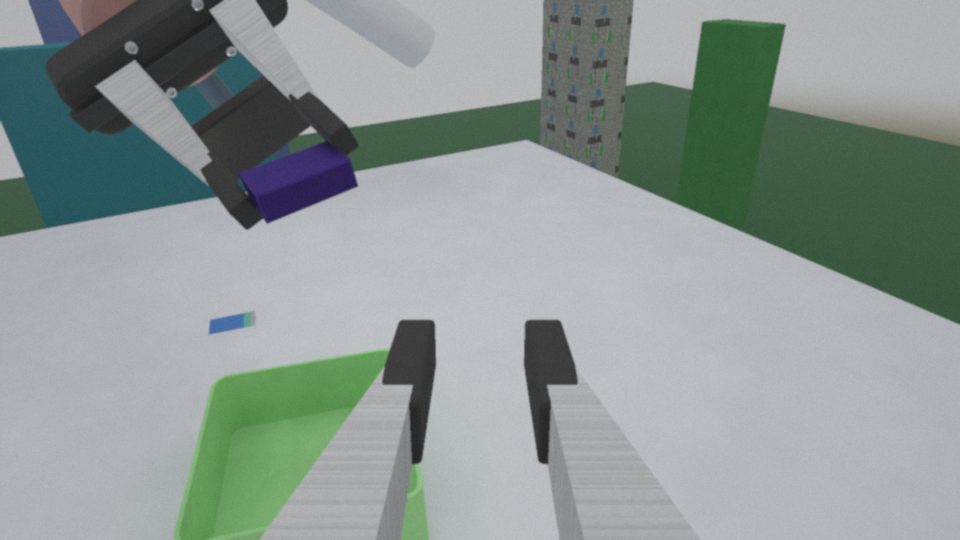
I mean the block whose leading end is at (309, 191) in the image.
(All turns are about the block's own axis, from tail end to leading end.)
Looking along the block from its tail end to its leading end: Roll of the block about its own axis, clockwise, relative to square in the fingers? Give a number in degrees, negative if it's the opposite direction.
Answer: -16.9
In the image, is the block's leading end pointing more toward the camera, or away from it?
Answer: toward
